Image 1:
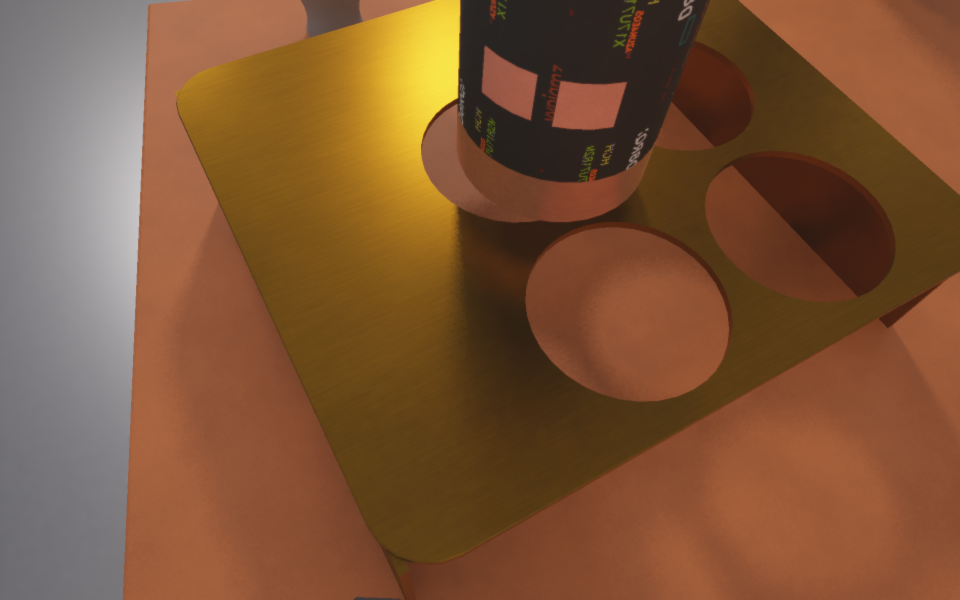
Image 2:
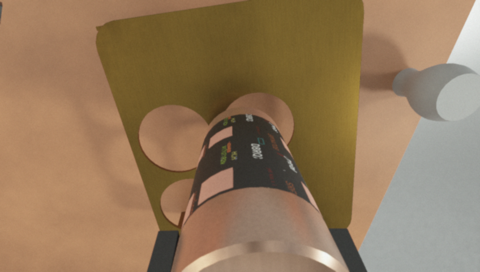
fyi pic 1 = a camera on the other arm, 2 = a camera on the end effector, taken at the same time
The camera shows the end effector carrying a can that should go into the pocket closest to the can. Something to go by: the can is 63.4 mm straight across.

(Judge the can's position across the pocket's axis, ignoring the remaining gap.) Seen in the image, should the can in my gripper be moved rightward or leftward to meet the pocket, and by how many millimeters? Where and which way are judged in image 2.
Rightward, 14.7 mm
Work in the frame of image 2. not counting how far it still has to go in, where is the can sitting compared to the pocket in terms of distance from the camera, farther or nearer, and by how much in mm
farther, 4.8 mm
